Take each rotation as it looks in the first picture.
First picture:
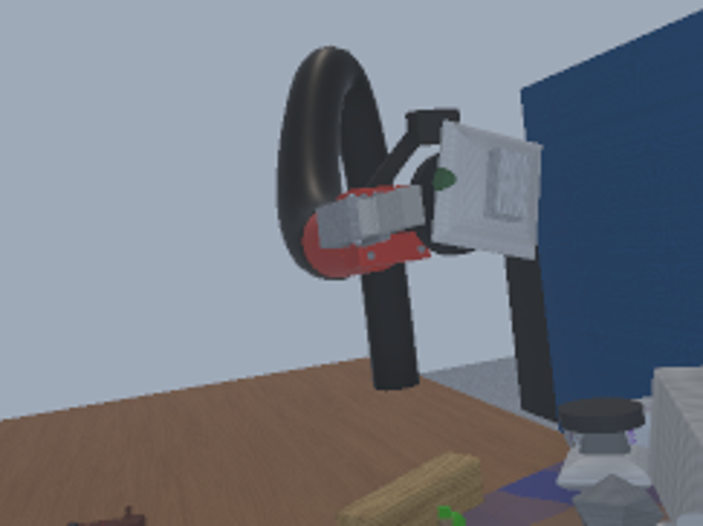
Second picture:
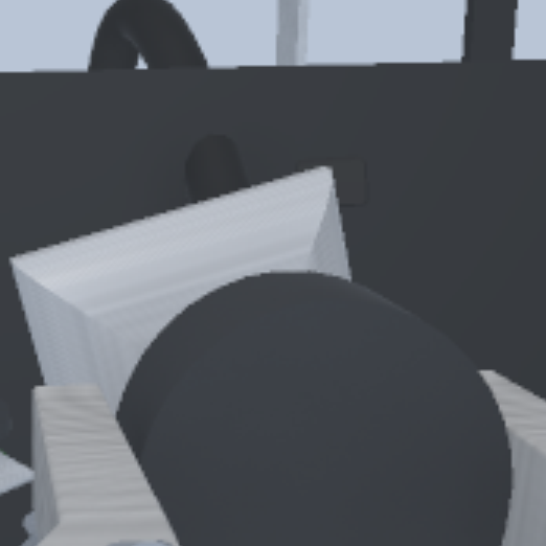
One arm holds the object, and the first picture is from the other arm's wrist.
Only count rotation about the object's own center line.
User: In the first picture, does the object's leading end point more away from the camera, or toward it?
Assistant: toward
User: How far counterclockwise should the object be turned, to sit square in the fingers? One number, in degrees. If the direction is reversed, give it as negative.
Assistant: 15
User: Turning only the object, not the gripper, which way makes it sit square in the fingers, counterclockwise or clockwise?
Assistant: counterclockwise
